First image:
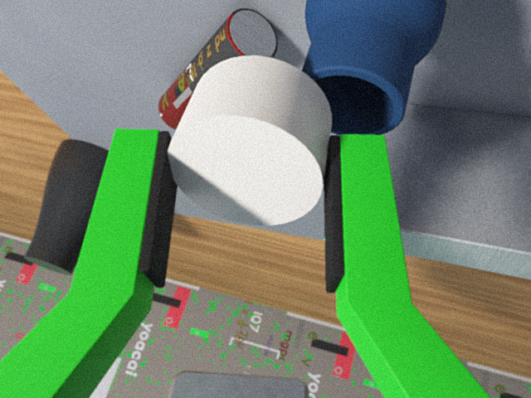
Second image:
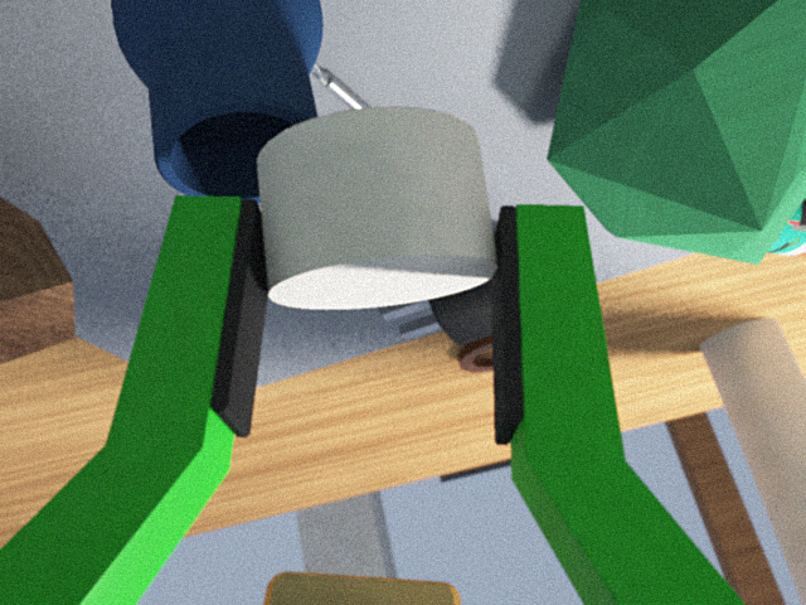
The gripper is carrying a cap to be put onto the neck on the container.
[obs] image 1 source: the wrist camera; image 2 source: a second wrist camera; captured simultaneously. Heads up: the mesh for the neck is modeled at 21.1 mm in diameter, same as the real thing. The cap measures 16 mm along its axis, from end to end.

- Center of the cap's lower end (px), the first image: (262, 116)
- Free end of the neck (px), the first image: (348, 106)
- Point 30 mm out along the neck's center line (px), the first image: (308, 251)
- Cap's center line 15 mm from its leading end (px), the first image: (245, 171)
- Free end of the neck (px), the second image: (242, 159)
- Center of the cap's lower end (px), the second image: (369, 156)
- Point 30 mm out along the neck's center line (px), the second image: (275, 377)
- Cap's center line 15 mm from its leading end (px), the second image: (383, 274)
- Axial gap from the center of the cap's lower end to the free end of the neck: 5.0 mm
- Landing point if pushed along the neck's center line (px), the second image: (361, 124)
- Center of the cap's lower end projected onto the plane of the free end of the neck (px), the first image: (269, 96)
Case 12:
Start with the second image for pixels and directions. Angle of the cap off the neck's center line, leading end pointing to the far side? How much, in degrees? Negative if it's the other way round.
-15
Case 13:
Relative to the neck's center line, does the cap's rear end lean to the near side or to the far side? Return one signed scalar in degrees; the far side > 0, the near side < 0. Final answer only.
15
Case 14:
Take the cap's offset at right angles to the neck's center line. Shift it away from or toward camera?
Away
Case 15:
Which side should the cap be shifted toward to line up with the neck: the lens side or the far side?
the far side
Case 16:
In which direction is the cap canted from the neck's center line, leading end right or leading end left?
Right
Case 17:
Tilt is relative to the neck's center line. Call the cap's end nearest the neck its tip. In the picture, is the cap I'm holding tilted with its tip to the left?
No
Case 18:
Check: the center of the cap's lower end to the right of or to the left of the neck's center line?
Right
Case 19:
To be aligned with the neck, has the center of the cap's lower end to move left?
Yes
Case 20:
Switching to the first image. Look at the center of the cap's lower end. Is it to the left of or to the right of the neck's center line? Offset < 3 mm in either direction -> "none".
Left
